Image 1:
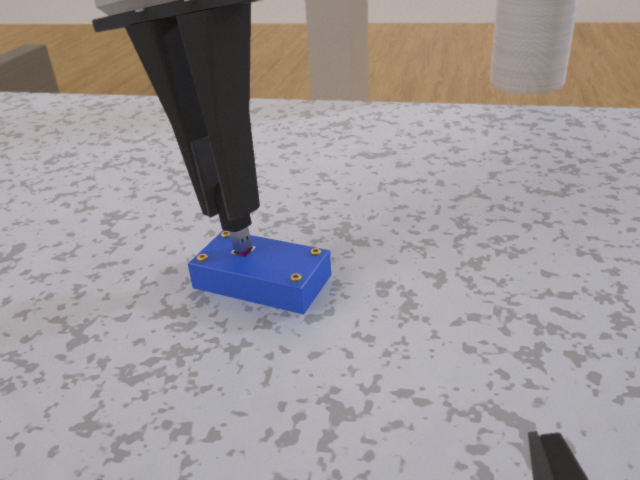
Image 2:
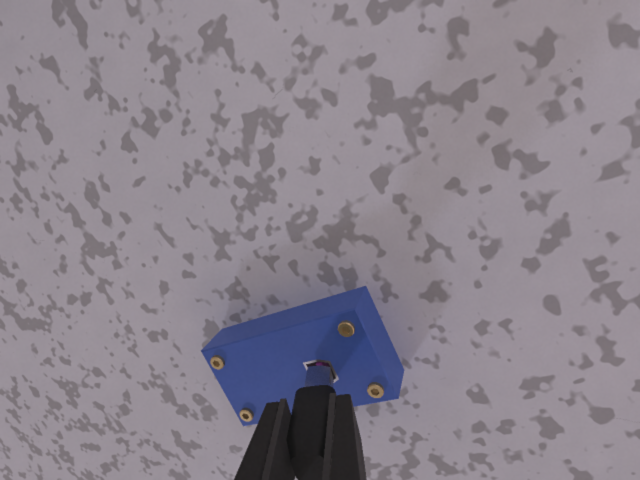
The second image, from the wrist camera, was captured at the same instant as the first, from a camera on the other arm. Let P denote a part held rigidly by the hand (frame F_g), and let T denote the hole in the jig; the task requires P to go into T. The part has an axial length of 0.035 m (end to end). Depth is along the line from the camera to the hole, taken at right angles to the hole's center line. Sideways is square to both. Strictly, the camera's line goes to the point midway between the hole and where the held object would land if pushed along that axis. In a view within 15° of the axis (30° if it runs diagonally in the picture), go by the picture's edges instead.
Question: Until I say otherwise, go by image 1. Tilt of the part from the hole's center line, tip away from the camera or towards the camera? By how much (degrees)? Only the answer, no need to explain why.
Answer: 12° towards
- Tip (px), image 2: (321, 374)
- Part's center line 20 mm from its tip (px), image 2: (315, 421)
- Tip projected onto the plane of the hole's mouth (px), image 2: (322, 372)
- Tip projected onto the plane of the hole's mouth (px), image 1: (242, 250)
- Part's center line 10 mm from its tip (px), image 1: (238, 230)
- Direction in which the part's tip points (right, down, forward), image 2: [0.08, -0.38, 0.92]
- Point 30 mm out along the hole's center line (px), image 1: (235, 198)
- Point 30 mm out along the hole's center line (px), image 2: (289, 441)
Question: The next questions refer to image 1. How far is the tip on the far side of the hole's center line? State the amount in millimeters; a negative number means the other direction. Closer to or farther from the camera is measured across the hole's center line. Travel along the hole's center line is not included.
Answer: 0.1
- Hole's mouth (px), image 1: (242, 250)
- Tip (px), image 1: (242, 248)
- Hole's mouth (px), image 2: (321, 372)
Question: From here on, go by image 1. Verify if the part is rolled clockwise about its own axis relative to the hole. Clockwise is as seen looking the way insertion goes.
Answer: Yes
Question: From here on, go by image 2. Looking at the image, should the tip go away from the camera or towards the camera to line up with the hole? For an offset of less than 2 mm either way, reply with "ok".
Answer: ok
